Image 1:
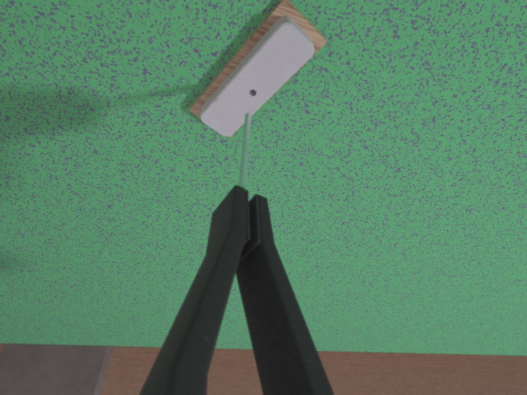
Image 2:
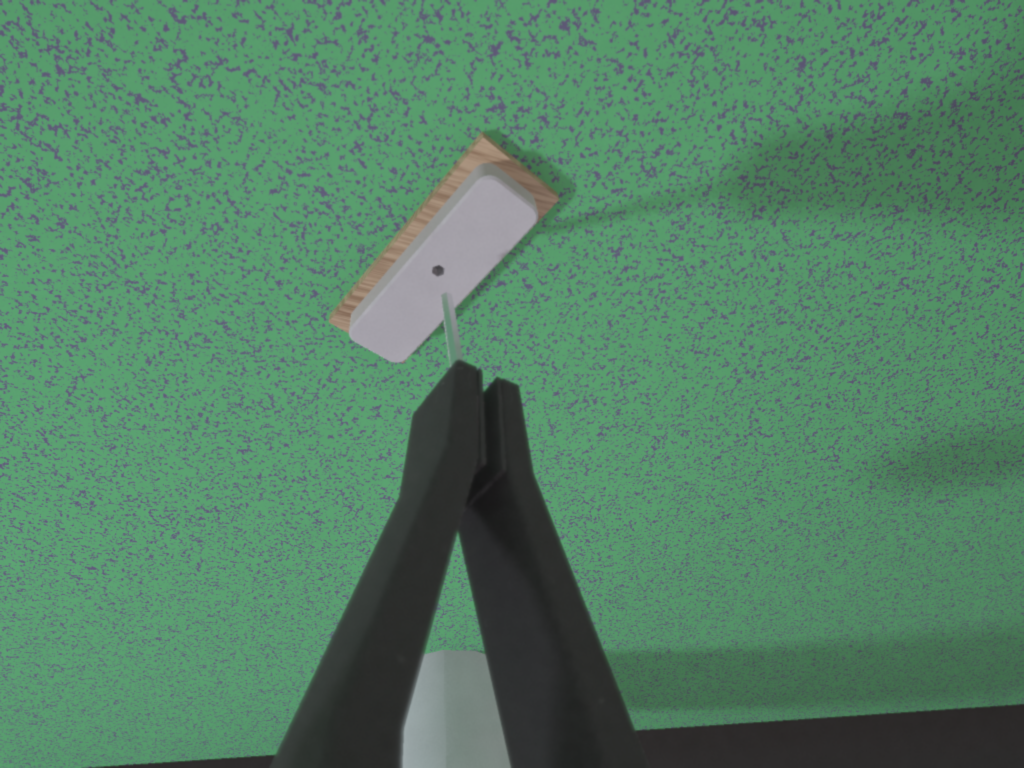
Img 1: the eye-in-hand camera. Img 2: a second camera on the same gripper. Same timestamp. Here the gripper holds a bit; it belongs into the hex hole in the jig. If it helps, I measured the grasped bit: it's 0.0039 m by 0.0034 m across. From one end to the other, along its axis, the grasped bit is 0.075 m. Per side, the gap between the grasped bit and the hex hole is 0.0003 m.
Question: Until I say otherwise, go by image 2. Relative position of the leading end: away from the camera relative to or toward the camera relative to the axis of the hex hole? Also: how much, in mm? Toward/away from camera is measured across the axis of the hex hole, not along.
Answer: Toward, 2 mm
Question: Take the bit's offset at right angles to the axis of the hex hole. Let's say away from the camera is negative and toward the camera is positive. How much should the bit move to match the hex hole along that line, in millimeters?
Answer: -2 mm
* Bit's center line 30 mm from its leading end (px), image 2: [454, 346]
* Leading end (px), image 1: [248, 115]
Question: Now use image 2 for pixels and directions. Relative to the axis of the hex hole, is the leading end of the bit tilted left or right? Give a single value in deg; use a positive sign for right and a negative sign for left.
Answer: -3
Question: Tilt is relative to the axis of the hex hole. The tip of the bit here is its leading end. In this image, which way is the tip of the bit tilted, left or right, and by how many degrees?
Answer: Left, 3 degrees
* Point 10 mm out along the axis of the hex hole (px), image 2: [438, 288]
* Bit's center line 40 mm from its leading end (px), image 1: [243, 173]
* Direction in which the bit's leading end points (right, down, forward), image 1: [0.04, -0.83, 0.55]
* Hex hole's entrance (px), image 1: [252, 92]
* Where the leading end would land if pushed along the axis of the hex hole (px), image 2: [444, 264]
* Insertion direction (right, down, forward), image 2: [-0.10, -0.67, 0.74]
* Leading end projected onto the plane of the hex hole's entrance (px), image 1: [248, 96]
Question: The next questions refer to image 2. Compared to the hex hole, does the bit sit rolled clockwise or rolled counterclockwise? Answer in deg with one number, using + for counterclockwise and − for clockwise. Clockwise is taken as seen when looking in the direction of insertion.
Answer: +8
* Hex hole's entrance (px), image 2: [438, 270]
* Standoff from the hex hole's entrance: 19 mm
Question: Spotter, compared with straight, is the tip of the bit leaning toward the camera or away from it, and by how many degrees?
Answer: Away from the camera, 9°
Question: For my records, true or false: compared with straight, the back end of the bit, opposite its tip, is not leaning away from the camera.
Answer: True
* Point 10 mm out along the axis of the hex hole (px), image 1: [252, 102]
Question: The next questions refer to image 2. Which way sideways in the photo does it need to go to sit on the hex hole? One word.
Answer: left
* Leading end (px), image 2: [446, 297]
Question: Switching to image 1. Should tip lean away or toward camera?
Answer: away
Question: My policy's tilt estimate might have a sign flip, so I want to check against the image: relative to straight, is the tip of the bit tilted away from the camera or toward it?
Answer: The tip is tilted toward the camera.
